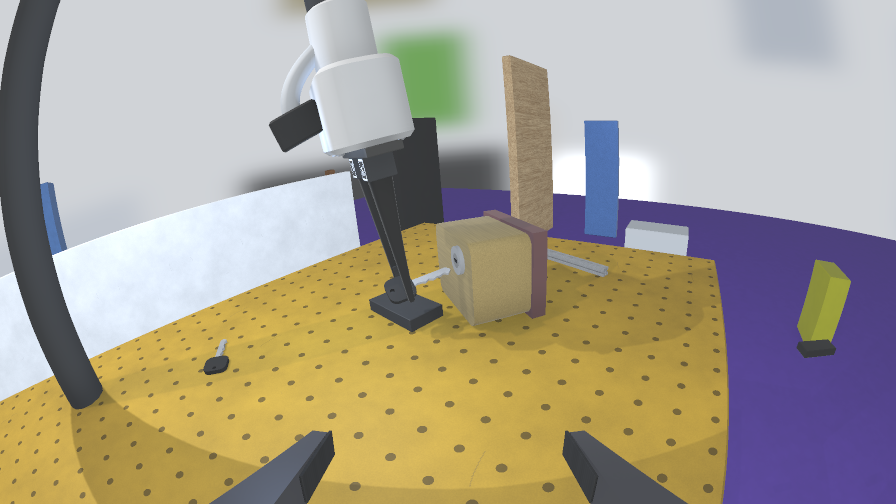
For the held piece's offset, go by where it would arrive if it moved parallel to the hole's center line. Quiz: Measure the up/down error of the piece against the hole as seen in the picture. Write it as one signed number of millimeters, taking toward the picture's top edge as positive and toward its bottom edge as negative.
-6.7 mm
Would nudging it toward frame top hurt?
No
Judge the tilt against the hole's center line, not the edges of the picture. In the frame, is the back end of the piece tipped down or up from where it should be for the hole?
down
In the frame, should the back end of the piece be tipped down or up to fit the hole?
up
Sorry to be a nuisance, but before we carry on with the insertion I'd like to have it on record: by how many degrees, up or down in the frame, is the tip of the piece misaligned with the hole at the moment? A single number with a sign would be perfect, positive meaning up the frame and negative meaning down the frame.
+10°
